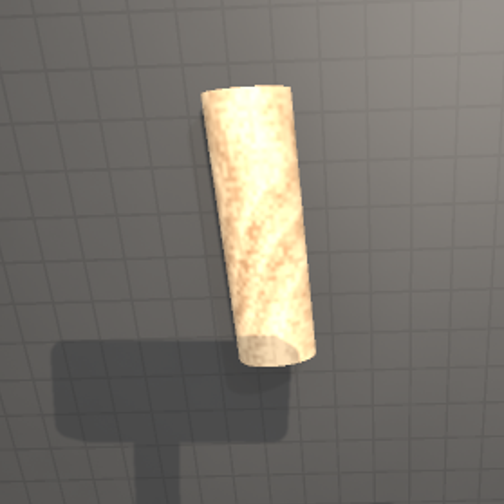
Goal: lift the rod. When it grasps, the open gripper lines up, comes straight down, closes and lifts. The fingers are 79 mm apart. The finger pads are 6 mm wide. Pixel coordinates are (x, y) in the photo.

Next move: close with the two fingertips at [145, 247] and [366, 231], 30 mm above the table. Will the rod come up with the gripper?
No
